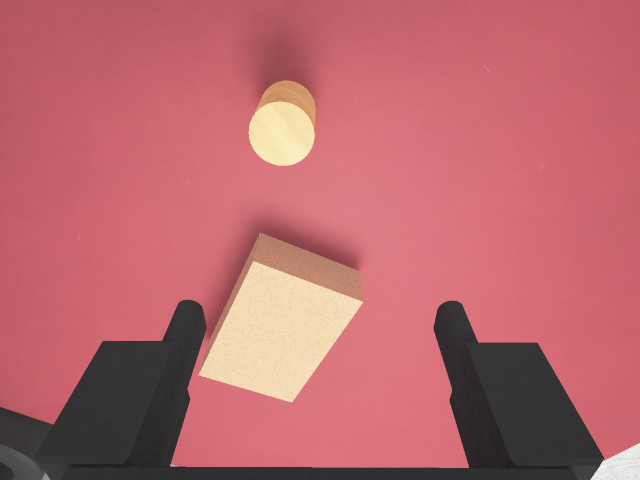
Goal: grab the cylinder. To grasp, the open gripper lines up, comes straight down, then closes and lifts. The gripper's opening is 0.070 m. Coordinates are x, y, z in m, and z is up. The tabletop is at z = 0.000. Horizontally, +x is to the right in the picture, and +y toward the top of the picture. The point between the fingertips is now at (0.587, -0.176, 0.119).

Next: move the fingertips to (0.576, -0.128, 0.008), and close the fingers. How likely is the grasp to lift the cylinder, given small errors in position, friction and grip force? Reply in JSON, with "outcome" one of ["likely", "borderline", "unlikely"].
{"outcome": "borderline"}
